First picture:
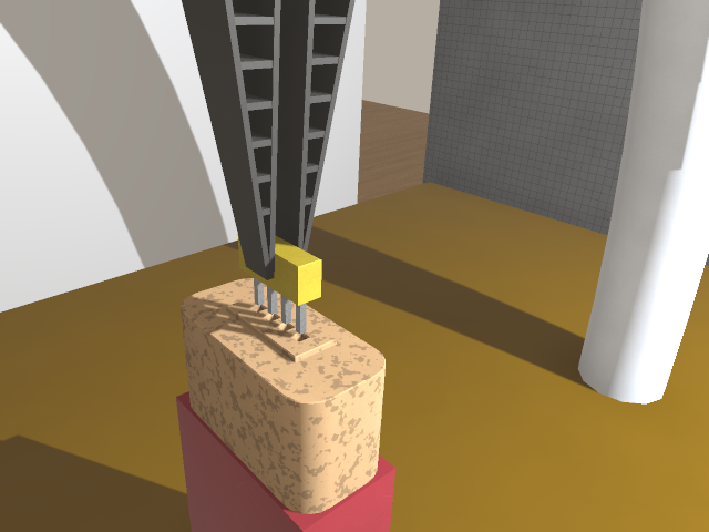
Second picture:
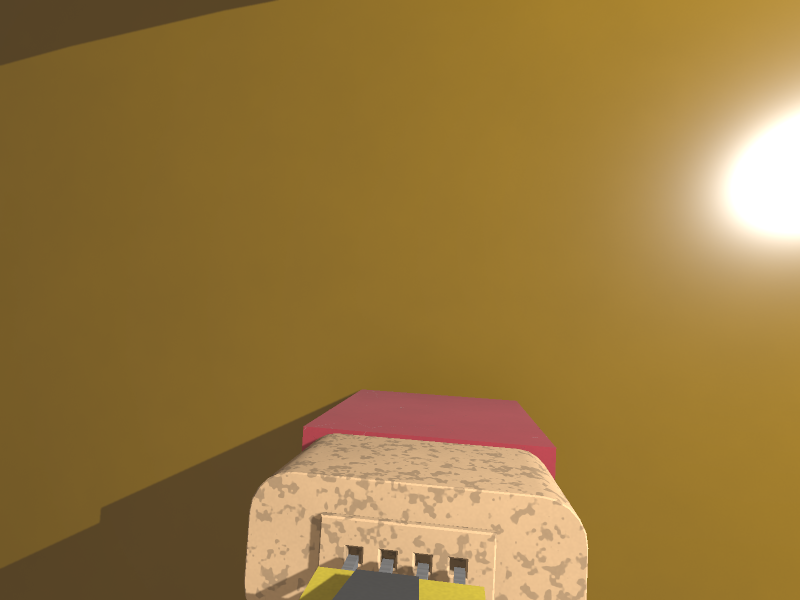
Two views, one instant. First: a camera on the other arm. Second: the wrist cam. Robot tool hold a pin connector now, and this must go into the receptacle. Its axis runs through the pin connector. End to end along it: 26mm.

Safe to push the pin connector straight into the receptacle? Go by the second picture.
Yes. It's lined up and straight, so push it straight in.
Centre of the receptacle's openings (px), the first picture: (278,321)
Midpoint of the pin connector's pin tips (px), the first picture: (279,316)
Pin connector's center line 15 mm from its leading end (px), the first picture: (278,277)
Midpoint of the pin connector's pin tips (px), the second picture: (405,566)
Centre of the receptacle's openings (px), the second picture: (404,562)
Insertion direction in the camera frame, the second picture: [0.12, 0.06, 0.99]
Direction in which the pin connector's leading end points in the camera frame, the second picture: [0.12, 0.06, 0.99]
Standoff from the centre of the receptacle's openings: 0.002 m
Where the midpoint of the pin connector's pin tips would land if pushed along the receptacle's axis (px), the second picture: (406,562)
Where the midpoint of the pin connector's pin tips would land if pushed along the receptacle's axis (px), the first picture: (279,322)
